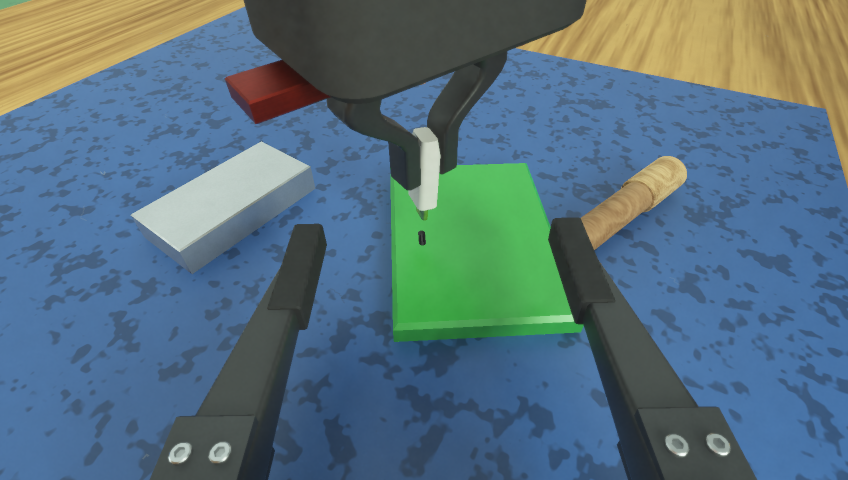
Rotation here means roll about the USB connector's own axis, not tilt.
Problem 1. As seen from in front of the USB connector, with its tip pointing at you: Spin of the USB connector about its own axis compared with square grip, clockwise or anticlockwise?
anticlockwise
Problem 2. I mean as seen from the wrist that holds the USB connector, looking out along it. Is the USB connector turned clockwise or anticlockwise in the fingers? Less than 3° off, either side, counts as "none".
clockwise
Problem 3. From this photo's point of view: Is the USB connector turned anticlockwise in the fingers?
no
